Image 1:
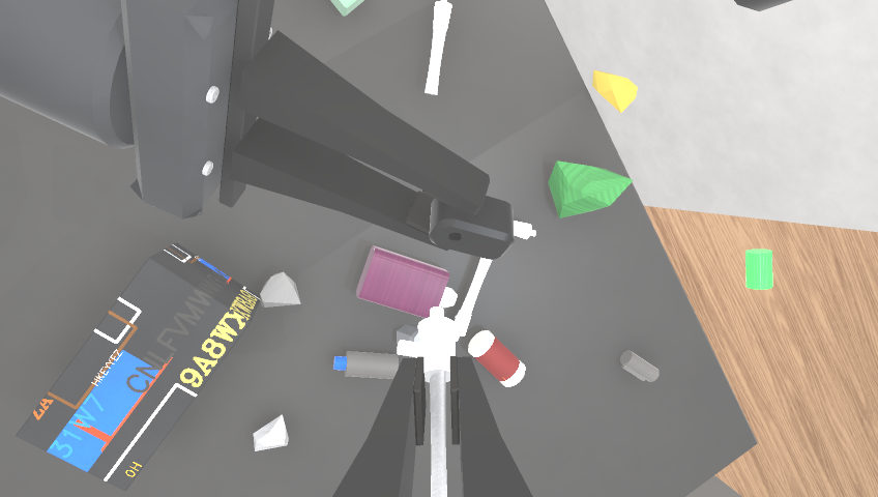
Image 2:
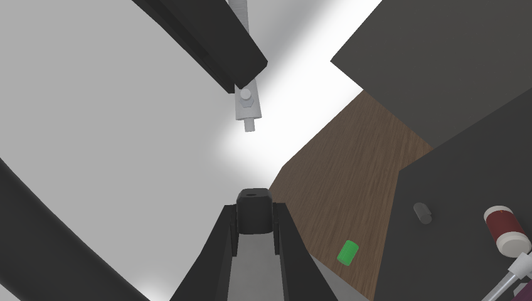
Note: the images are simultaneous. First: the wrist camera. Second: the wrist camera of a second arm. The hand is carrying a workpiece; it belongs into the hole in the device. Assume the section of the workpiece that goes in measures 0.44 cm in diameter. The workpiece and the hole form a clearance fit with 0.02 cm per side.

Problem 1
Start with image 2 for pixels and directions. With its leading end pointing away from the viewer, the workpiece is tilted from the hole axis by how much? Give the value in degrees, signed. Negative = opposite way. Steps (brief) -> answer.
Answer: Leading end at [250, 131]
50 mm back along its center line: [239, 17]
If it were straight, that would be at [245, 15]
The difference has a component of 1.5 px away from the viewer
At about 0.82 px/mm, that's 1.5 / 0.82 = 1.8 mm
Its rear end leans asin(1.8 / 50) = 2° that way, so its leading end points toward the viewer
Answer: -2
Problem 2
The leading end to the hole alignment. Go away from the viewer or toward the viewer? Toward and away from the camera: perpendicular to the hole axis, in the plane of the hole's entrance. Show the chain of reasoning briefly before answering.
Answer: Image 2: leading end at [250, 131], hole at [251, 194]
Image 1: leading end at [436, 310], hole at [455, 236]
Let g be the gap along the axis, d the offset away from image 2's camera, and s the offset to the right in image 2
s ≈ 0.6 mm
In image 2 it looks 27.5 mm out along the axis: 0.98 g + 0.17 d = 27.5
In image 1 it looks -4.9 mm across the axis (right is positive): 0.94 d - 0.34 s = -4.9
Solving: g = 28.9 mm, d = -5.0 mm
Answer: Away
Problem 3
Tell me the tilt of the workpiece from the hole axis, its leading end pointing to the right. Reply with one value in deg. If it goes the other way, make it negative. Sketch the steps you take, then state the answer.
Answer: Leading end at [250, 131]
50 mm back along its center line: [239, 17]
If it were straight, that would be at [245, 15]
The difference has a component of 6.4 px to the left
At about 2.31 px/mm, that's 6.4 / 2.31 = 2.8 mm
Its rear end leans asin(2.8 / 50) = 3° that way, so its leading end points to the right
Answer: 3
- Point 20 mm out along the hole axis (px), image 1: [453, 287]
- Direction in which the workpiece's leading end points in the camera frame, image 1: [-0.01, -0.80, 0.60]
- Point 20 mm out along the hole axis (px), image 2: [249, 151]
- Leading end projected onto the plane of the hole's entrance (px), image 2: [252, 196]
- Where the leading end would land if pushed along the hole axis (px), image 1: [440, 234]
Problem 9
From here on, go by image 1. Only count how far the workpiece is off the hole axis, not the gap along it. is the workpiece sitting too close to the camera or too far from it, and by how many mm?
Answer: too close to the camera, 1.1 mm
